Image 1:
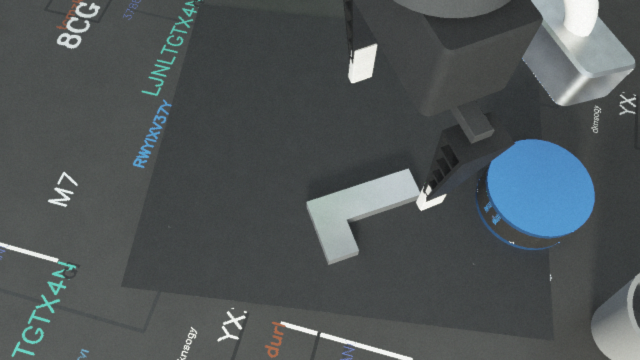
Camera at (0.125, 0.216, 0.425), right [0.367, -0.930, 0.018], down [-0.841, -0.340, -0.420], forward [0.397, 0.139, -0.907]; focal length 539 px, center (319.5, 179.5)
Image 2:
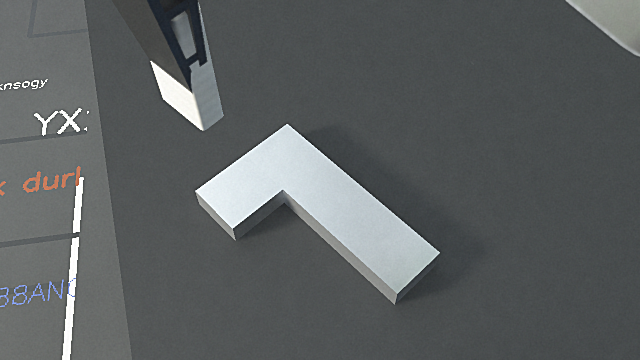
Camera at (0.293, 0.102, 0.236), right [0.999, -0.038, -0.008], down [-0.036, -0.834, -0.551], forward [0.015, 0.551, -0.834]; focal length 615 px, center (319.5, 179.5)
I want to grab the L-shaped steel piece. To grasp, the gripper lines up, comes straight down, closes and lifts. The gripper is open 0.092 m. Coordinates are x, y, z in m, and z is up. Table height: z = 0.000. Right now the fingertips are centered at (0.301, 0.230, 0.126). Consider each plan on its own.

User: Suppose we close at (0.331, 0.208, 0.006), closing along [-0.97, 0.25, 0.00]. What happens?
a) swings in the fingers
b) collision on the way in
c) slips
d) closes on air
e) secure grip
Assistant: c

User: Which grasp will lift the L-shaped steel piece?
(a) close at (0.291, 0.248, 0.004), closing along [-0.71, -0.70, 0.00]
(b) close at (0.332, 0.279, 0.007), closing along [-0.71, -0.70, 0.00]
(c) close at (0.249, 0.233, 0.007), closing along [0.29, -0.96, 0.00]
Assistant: (a)

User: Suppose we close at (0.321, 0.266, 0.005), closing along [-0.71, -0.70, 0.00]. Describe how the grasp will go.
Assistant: It's held firmly, and lifts cleanly.

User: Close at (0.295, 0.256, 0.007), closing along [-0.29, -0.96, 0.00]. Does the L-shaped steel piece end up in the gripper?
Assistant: Yes

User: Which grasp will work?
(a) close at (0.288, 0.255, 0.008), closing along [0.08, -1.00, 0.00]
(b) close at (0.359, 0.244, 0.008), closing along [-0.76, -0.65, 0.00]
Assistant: (a)

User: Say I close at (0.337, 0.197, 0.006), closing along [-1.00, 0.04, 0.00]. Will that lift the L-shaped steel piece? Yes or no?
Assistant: No

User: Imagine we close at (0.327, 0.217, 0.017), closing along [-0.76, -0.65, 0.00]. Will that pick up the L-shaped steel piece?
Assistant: No

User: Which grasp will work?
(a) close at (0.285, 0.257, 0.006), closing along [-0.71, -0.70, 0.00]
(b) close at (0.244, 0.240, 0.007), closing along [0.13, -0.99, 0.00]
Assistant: (a)

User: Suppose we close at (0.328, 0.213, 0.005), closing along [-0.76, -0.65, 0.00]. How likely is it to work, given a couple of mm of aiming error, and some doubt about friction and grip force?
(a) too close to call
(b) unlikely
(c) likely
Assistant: c
